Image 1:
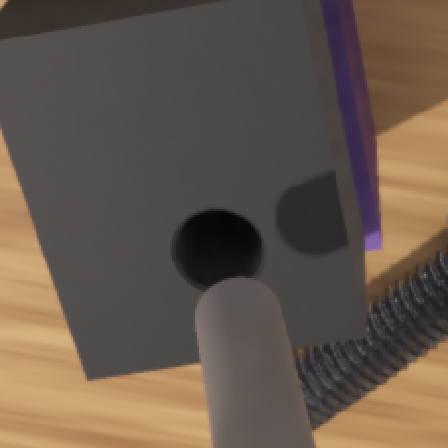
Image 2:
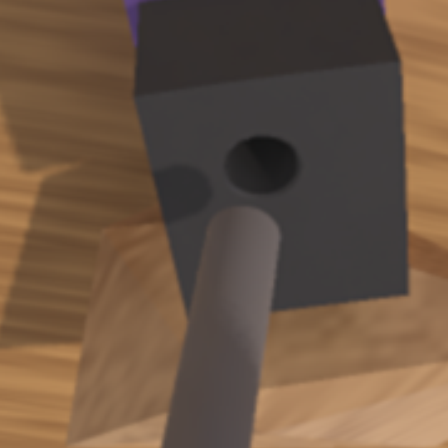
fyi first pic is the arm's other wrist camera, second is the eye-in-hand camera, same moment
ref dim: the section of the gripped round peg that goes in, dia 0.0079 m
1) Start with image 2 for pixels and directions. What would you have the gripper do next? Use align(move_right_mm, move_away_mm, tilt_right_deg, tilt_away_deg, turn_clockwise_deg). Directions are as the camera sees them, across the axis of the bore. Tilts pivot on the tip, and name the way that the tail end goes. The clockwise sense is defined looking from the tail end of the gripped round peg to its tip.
align(2.8, 0.5, 9, 1, 0)
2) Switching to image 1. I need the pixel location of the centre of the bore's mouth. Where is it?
(218,252)
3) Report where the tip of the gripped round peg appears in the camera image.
(238,315)
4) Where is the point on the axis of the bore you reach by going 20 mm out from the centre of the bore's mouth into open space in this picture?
(199,356)
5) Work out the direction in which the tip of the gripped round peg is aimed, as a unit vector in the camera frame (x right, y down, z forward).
[-0.18, -0.54, 0.82]
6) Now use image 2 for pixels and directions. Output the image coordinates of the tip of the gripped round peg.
(243,234)
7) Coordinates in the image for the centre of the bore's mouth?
(261,167)
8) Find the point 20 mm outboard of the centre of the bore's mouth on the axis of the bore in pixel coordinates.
(274,281)
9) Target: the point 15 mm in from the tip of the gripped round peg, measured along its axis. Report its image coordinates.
(226,331)
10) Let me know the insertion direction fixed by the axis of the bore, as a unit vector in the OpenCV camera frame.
[-0.01, -0.75, 0.66]
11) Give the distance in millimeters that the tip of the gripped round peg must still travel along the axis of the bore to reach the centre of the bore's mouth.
13 mm
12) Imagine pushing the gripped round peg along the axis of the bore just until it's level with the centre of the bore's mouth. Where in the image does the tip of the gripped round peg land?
(237,166)
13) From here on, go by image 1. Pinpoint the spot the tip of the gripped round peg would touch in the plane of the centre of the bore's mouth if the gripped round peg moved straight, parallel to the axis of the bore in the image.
(247,253)
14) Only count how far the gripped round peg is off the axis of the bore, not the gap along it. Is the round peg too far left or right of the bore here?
right
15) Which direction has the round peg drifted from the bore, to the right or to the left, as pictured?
It has drifted to the right.
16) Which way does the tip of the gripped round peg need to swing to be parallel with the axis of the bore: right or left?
right
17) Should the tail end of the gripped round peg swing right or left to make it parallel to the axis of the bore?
left
